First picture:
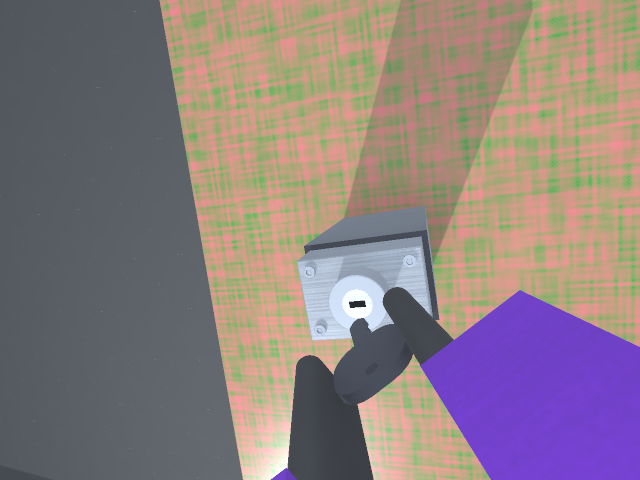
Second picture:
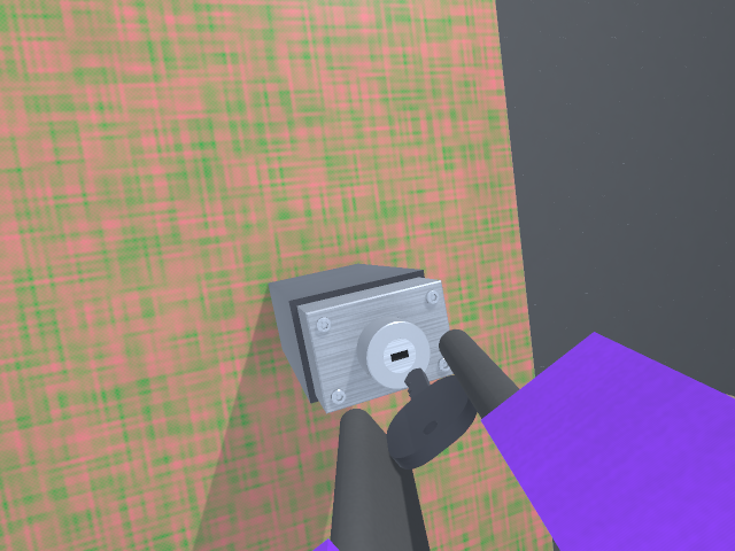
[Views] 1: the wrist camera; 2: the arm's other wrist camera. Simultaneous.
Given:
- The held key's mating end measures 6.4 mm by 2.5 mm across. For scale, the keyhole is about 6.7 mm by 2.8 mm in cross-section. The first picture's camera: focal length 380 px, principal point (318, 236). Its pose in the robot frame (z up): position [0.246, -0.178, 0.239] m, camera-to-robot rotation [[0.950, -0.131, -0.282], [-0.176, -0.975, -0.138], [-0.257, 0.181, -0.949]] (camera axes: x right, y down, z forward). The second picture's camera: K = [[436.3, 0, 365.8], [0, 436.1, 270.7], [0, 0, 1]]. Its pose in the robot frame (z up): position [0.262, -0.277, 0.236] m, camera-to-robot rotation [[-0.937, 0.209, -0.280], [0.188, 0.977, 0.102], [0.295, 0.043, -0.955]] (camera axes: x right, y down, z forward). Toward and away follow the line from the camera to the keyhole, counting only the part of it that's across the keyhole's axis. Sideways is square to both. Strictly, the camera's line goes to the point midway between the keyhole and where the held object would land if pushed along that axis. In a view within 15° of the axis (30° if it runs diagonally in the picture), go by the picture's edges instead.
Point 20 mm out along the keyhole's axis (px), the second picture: (423, 370)
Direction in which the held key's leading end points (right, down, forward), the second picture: [-0.02, -0.12, 0.99]
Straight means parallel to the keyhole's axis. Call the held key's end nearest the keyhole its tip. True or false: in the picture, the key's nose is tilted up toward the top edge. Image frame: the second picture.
True
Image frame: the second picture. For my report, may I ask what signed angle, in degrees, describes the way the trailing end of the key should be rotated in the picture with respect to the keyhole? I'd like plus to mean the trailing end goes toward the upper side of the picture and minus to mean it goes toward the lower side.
+4°
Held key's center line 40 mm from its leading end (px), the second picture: (437, 438)
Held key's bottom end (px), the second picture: (413, 374)
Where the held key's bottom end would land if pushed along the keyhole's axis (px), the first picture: (365, 303)
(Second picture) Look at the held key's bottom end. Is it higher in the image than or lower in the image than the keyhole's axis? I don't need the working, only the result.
Lower
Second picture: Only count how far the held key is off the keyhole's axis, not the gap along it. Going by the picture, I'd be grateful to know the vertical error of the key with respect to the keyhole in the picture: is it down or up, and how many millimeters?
Down, 0.8 mm
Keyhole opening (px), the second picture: (399, 355)
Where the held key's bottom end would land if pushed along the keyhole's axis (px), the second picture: (390, 358)
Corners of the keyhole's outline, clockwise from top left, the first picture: (348, 301), (365, 300), (366, 306), (349, 308)
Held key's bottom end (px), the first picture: (357, 323)
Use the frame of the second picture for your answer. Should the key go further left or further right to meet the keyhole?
right
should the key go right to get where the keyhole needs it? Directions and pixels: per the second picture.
yes
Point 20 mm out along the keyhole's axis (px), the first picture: (348, 323)
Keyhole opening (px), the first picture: (357, 304)
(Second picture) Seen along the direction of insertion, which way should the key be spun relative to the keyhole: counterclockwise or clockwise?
It should be spun clockwise.
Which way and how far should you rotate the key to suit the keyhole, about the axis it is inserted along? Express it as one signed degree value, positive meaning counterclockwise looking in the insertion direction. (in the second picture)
-29°
